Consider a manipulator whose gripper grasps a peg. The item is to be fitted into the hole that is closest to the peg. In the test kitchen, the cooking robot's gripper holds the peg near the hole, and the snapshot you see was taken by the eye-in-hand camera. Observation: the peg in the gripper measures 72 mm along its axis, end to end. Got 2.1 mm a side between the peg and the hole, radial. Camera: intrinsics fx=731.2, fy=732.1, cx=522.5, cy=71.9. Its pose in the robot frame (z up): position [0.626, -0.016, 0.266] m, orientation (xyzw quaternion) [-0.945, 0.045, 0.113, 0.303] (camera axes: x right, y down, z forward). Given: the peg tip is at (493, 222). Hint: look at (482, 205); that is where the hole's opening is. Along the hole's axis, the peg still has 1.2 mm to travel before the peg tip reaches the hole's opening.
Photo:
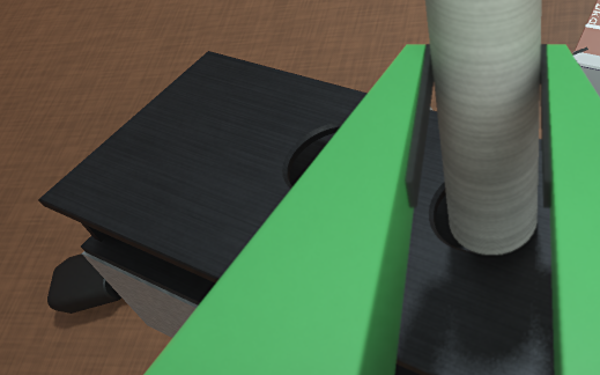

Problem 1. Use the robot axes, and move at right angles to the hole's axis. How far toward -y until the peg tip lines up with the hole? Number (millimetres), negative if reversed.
-6

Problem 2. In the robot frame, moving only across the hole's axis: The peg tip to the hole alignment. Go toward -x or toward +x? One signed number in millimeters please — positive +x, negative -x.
-3

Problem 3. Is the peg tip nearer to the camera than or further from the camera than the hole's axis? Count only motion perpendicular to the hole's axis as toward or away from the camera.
nearer

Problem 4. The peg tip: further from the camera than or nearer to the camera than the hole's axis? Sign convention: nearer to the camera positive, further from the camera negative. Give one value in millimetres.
7

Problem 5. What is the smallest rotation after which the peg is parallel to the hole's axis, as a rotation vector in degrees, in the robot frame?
[0, -8, 2]

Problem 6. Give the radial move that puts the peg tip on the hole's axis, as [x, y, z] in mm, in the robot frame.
[-3.1, 6.1, -1.1]

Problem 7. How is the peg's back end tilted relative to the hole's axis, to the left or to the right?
right

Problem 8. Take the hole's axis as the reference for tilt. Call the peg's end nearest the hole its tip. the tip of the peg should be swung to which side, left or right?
right
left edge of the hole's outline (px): (433, 219)
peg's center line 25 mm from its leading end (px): (490, 147)
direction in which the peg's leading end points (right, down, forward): [0.00, 0.75, 0.66]
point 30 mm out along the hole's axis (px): (457, 115)
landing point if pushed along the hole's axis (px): (494, 226)
